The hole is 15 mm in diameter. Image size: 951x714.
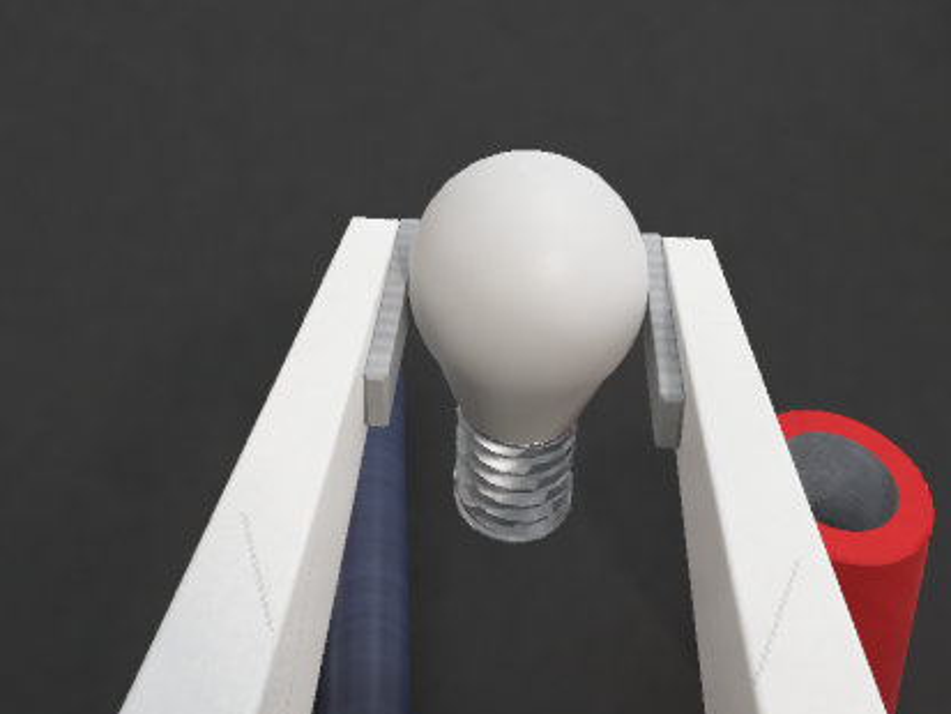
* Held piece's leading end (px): [511, 497]
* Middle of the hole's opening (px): [835, 479]
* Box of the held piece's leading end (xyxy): [454, 452, 568, 546]
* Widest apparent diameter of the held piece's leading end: 115 px
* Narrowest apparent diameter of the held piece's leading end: 93 px
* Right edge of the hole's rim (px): [898, 493]
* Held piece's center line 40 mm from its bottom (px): [533, 193]
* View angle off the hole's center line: 46 deg
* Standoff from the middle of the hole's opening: 5.0 mm
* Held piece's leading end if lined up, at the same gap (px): [840, 447]
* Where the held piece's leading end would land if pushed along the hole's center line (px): [510, 529]
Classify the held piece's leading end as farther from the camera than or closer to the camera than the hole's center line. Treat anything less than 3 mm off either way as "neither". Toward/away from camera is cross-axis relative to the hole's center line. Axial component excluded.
Closer
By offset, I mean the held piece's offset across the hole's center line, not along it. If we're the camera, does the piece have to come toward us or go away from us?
away from us
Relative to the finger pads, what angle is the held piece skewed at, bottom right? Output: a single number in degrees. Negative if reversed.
-1
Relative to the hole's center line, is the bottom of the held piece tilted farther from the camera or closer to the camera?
Closer
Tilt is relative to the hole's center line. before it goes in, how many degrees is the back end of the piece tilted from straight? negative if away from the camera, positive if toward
-3°
